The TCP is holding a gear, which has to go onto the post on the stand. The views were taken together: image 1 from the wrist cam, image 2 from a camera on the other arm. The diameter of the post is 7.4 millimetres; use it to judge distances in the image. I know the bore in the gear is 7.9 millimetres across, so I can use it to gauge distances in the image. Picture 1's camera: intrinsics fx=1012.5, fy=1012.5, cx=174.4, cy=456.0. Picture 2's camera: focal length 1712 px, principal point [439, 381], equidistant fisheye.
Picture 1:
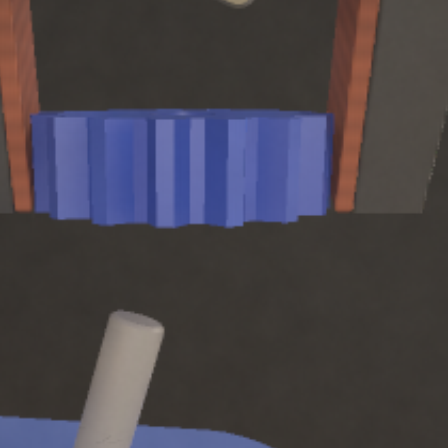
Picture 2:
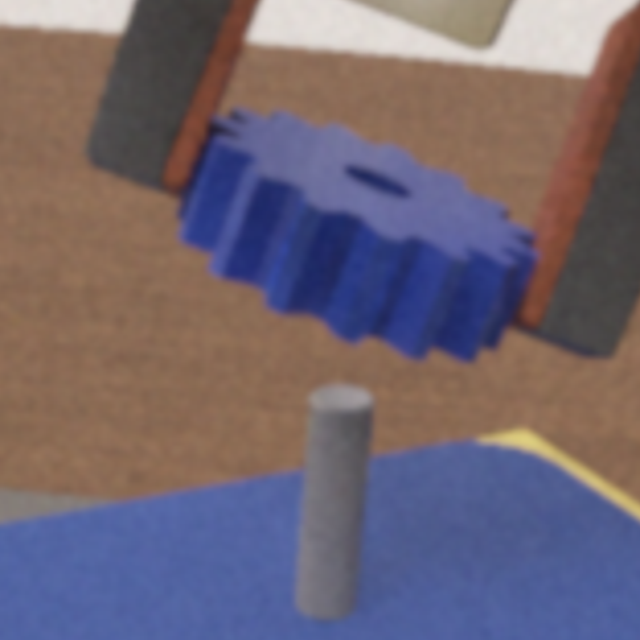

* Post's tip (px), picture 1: [138, 319]
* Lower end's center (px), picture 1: [182, 207]
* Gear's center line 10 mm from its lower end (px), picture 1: [182, 125]
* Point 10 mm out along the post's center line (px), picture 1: [159, 244]
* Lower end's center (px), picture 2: [339, 277]
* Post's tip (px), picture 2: [343, 396]
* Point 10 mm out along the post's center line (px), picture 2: [350, 313]
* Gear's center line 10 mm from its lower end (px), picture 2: [373, 193]
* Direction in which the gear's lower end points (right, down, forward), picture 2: [-0.38, 0.86, 0.33]
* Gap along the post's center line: 15 mm
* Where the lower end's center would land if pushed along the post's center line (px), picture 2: [328, 405]
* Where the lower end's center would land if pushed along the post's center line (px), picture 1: [149, 317]

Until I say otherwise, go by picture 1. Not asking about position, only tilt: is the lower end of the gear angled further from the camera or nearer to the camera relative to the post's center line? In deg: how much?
2 degrees further

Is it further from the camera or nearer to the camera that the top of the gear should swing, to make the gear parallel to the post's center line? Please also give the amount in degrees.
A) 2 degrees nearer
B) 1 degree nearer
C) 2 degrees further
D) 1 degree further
C

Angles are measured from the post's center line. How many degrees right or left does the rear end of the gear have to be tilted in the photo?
16° right.

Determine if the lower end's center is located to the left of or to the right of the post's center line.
Right

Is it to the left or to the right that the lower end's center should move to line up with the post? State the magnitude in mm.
1 mm left

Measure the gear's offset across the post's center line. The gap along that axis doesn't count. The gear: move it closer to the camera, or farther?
Closer

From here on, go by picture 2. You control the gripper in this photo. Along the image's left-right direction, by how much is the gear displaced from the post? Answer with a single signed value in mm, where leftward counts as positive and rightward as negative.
+2 mm

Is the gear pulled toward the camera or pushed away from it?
pulled

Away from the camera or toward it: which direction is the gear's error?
Toward the camera.
